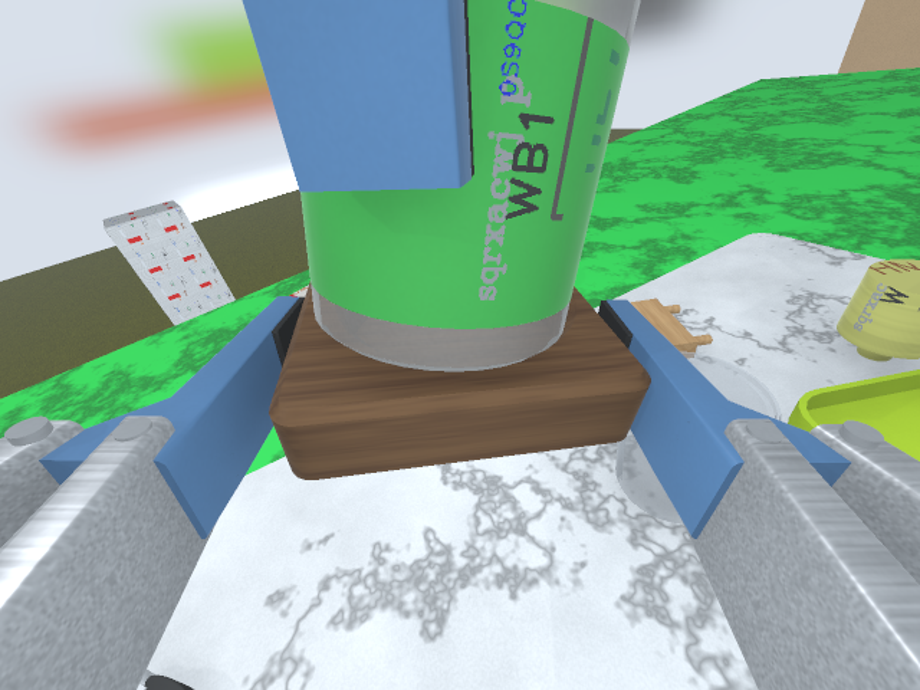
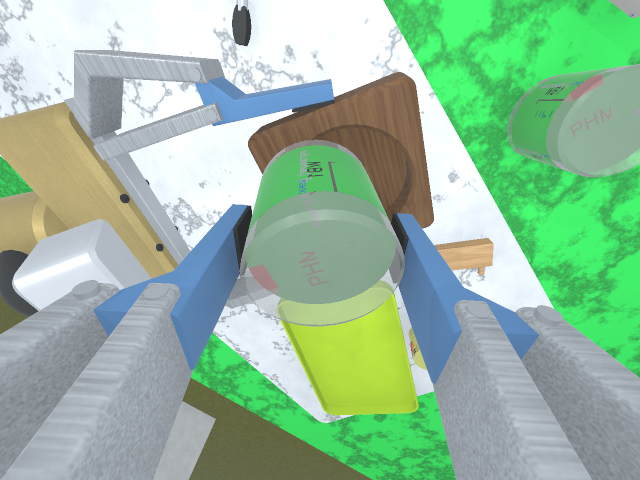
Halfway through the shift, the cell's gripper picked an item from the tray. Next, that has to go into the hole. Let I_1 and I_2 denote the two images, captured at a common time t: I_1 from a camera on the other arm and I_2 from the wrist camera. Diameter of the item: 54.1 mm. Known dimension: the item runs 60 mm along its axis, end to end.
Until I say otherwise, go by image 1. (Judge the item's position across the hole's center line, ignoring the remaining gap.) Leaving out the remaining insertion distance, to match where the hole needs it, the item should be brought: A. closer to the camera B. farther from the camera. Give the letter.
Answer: B

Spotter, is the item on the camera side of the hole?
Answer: Yes

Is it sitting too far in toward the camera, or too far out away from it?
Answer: Too far in toward the camera

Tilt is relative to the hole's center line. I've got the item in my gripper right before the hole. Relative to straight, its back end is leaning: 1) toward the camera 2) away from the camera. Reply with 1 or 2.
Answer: 2

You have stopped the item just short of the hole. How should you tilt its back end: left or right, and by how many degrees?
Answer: Left, 3°

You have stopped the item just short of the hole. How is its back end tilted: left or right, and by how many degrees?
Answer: Right, 3°

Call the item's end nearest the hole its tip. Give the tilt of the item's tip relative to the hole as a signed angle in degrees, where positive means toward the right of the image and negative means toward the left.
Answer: -3°

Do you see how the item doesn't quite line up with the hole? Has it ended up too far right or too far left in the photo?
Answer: It's ended up too far left.

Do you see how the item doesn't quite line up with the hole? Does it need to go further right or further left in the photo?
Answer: It needs to go further right.
